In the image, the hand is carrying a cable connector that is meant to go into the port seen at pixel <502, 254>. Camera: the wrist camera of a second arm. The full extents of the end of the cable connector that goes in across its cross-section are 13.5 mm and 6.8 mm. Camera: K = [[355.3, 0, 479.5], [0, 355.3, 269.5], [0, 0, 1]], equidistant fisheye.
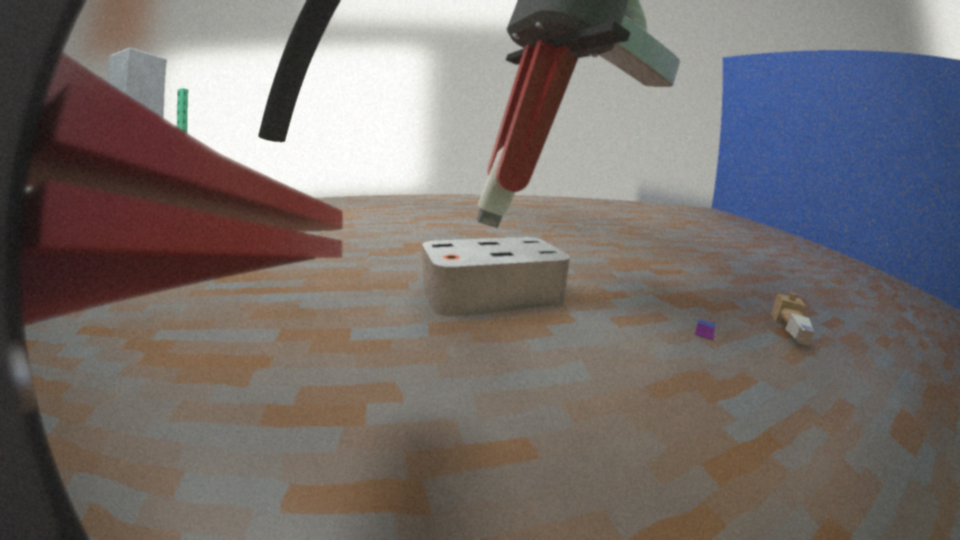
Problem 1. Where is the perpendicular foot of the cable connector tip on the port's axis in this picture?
[503, 227]
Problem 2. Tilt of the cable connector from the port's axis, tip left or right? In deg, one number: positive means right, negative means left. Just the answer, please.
-17.9
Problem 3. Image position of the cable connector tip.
[486, 223]
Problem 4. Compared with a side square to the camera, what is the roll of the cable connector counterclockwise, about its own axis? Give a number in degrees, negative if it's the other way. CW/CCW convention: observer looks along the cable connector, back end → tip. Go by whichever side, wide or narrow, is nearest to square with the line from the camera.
20.4
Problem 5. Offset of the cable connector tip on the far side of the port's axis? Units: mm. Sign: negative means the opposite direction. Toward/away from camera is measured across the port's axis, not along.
8
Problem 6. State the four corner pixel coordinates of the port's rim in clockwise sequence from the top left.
[489, 253], [510, 252], [514, 255], [493, 256]
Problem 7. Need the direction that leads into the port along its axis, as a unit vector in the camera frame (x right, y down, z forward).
[-0.04, 0.94, 0.34]
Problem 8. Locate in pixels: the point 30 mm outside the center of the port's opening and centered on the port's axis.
[505, 206]
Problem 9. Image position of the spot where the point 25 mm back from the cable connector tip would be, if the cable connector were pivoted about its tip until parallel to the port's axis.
[488, 184]
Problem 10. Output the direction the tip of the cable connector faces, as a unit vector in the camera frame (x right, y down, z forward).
[-0.35, 0.87, 0.34]
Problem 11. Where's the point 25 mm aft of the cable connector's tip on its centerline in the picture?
[501, 187]
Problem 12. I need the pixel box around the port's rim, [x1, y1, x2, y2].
[489, 252, 514, 256]
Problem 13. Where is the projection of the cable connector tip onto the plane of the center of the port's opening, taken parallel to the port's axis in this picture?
[485, 249]
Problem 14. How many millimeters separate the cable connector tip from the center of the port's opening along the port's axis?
17 mm
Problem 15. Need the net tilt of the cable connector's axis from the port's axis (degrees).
17.9°
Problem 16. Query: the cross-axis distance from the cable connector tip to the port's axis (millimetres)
13 mm
